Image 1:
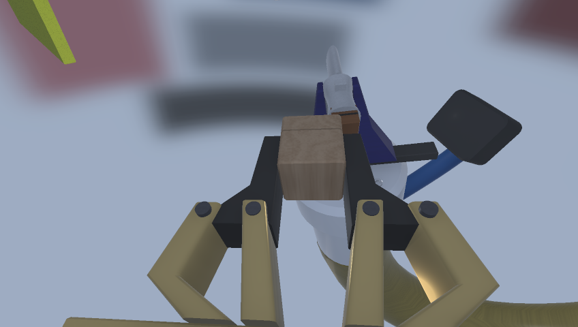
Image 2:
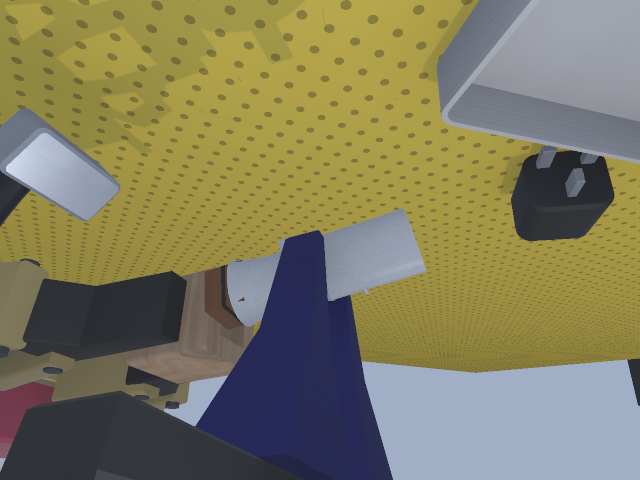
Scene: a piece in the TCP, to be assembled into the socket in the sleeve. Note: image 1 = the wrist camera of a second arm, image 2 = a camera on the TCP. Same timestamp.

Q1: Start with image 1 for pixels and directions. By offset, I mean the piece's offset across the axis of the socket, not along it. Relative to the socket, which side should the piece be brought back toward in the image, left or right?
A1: Left

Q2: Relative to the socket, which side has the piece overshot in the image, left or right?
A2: Right

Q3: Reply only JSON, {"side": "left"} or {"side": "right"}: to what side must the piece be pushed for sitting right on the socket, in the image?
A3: {"side": "left"}

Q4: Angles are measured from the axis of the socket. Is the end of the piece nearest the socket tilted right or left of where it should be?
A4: right

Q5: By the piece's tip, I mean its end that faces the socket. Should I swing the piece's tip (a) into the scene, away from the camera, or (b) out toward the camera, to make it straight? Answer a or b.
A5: b
